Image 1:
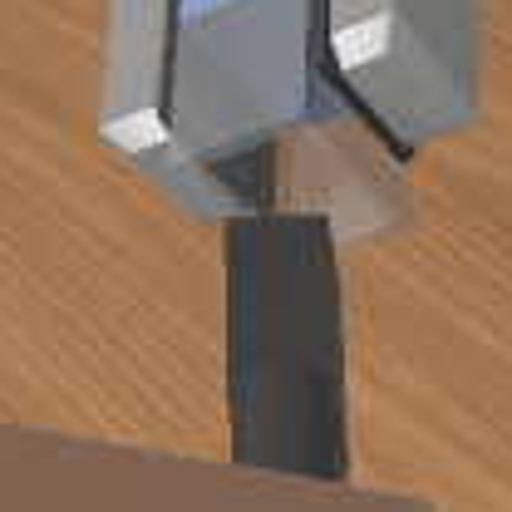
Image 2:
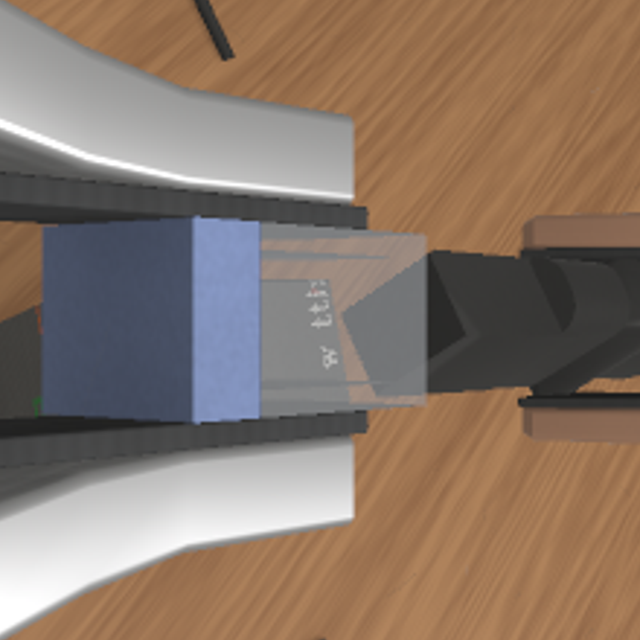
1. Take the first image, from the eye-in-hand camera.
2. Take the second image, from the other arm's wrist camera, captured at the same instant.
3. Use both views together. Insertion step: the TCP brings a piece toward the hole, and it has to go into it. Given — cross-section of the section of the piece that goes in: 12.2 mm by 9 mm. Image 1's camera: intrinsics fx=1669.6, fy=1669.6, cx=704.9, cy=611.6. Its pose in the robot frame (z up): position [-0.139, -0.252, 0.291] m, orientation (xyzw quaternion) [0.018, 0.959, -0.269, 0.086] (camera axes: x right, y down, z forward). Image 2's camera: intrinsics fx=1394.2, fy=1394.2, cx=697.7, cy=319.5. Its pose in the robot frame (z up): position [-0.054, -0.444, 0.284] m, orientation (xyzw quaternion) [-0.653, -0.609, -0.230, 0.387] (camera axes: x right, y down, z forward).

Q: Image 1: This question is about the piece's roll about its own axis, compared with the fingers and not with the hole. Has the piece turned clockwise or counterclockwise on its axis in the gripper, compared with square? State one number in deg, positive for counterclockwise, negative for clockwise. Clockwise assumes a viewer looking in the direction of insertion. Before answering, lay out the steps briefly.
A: Across its tip, its midline runs from (237, 252) to (332, 249)
Square in the fingers, that would run from (246, 264) to (324, 236)
So it's rolled about 29° clockwise
=> -29
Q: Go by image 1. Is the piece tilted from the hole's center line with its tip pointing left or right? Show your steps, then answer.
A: Tip at (285, 250)
20 mm back along its center line: (291, 447)
If it were straight, that would be at (276, 435)
The difference has a component of 15.0 px right
At about 11.83 px/mm, that's 15.0 / 11.83 = 1.3 mm
Its tail end leans asin(1.3 / 20) = 4° that way, so its tip points left
=> left
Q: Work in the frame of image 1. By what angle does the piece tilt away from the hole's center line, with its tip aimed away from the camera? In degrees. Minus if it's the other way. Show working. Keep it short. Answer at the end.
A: Tip at (285, 250)
20 mm back along its center line: (291, 447)
If it were straight, that would be at (276, 435)
The difference has a component of 11.9 px away from the camera
At about 6.07 px/mm, that's 11.9 / 6.07 = 2.0 mm
Its tail end leans asin(2.0 / 20) = 6° that way, so its tip points towards the camera
=> -6
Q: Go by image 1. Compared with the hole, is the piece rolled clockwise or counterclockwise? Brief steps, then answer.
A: Across its tip, its midline runs from (237, 252) to (332, 249)
Matched to the hole, that would run from (246, 264) to (324, 236)
So it's rolled about 29° clockwise
=> clockwise
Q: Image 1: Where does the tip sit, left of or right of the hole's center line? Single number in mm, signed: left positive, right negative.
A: 0.5
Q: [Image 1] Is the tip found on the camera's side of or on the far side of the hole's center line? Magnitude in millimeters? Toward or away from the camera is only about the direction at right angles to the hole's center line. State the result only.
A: 0.0 mm
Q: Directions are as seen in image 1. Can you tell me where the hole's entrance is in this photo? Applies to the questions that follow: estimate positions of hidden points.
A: (292, 198)
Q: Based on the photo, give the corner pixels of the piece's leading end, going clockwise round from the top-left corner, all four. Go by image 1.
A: (227, 216), (326, 213), (338, 282), (245, 285)
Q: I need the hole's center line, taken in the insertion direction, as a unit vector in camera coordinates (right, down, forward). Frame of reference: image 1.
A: [-0.07, -0.90, 0.44]
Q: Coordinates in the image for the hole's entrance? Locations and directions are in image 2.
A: (350, 320)
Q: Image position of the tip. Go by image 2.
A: (401, 324)
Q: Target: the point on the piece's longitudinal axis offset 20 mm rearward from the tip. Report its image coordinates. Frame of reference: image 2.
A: (517, 325)
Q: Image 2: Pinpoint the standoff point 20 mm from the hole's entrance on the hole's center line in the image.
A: (495, 320)
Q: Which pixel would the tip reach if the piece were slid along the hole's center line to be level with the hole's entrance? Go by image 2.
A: (353, 324)
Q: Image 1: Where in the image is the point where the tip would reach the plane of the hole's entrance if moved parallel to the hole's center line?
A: (287, 198)
